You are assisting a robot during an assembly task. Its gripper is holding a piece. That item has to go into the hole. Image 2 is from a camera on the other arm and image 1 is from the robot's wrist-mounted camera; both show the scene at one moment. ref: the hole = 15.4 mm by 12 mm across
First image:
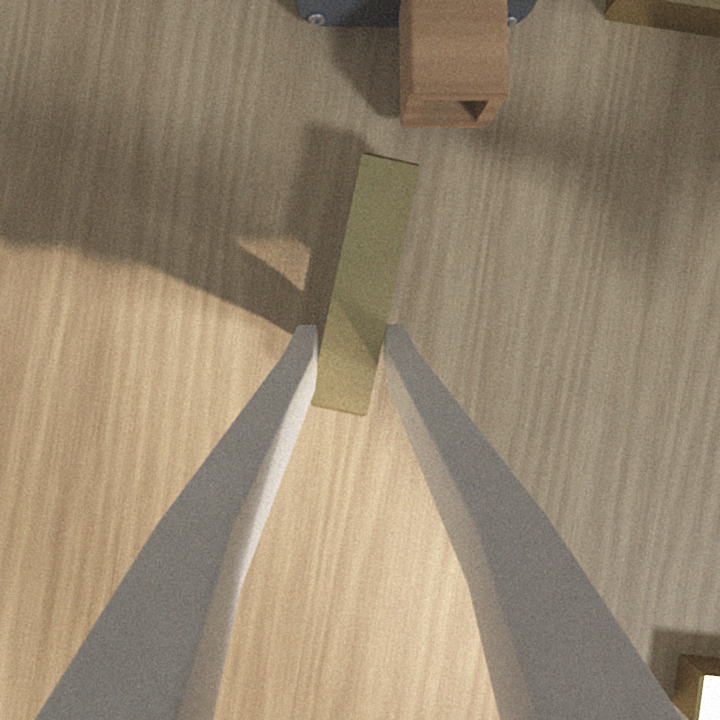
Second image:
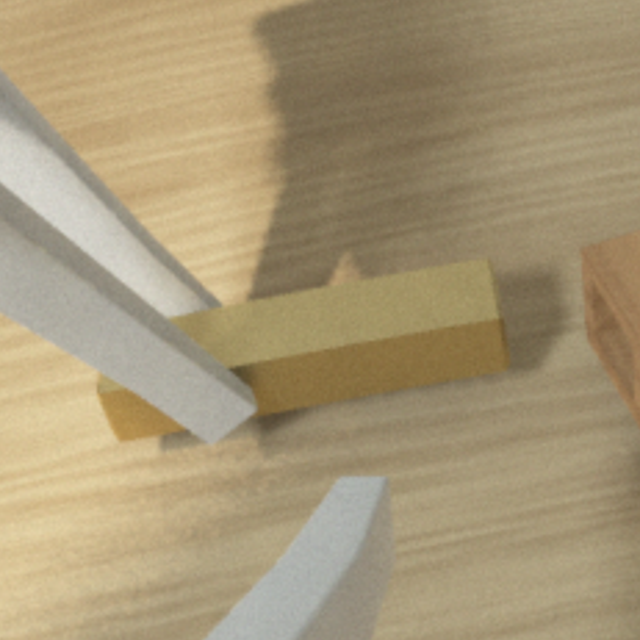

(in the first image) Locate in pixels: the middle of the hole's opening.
(451, 111)
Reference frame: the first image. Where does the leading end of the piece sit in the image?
(390, 164)
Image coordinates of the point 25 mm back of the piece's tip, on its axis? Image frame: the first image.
(369, 263)
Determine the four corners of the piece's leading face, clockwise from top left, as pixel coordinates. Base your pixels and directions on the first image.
(366, 152), (417, 163), (413, 175), (365, 164)
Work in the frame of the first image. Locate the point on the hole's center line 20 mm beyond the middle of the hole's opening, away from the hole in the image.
(452, 193)
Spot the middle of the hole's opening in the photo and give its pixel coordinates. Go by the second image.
(612, 340)
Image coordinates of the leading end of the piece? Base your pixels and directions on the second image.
(502, 313)
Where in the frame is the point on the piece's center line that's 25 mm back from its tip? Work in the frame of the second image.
(340, 341)
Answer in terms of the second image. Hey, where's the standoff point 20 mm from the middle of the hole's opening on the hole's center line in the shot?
(484, 382)
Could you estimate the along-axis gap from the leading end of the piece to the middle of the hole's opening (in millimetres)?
12
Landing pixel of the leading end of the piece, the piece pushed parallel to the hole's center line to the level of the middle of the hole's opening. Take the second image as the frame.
(575, 290)
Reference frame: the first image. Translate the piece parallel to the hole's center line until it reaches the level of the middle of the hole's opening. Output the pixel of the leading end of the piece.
(389, 115)
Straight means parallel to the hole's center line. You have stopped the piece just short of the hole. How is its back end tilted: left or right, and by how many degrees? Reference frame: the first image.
Left, 13°
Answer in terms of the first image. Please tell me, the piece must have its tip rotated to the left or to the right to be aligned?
To the left.
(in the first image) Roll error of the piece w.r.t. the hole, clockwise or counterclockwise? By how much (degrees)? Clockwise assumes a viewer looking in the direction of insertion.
2 deg counterclockwise
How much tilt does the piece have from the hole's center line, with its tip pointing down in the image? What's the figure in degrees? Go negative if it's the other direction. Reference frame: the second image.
8
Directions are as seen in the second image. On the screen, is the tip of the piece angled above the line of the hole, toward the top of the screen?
No
